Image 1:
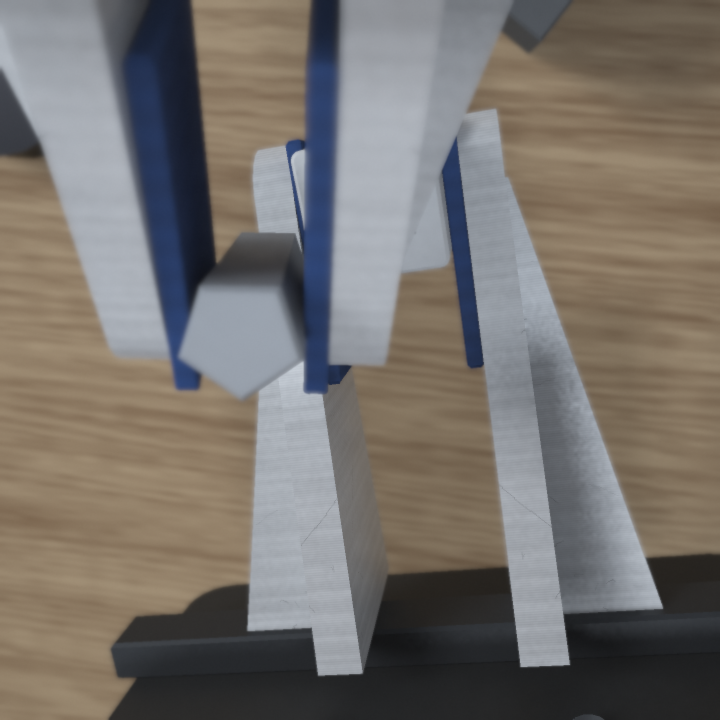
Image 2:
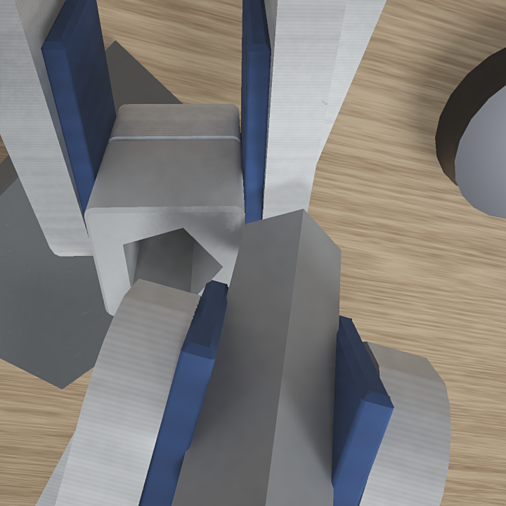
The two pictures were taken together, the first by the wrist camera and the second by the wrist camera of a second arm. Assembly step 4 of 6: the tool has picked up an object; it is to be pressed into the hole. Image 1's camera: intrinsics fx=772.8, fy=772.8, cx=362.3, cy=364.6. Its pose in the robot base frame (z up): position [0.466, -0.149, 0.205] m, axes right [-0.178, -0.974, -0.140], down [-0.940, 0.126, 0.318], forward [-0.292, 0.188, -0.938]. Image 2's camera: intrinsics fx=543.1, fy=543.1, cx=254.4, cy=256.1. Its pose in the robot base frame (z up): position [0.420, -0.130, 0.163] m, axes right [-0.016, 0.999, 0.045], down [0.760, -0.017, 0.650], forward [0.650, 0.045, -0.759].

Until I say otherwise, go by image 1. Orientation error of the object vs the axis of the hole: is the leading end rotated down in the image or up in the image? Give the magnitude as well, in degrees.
1.4° down
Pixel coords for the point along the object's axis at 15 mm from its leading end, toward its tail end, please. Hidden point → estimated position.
(257,298)
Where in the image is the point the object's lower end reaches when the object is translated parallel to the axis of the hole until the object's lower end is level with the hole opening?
(273,265)
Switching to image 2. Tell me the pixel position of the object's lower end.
(289,246)
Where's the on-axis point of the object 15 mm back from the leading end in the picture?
(271,368)
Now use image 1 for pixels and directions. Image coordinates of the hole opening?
(370,210)
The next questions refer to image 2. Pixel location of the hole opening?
(170,267)
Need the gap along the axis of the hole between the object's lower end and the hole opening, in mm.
2
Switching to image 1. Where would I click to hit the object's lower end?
(268,268)
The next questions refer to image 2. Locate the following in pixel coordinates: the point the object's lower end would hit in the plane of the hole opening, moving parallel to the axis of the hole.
(287,234)
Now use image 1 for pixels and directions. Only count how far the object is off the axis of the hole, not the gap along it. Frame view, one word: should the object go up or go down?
up
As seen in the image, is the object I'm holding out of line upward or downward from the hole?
downward
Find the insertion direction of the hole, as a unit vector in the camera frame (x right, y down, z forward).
[0.14, -0.32, 0.94]
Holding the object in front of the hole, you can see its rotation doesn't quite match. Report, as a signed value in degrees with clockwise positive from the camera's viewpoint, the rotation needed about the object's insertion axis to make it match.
+6.0 degrees
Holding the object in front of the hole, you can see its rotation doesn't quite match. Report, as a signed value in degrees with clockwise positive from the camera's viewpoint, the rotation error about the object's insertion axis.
-6.0 degrees
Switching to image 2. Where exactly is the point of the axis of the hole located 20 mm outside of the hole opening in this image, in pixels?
(150,443)
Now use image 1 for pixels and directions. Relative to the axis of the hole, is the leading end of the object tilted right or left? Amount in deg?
10.6° left
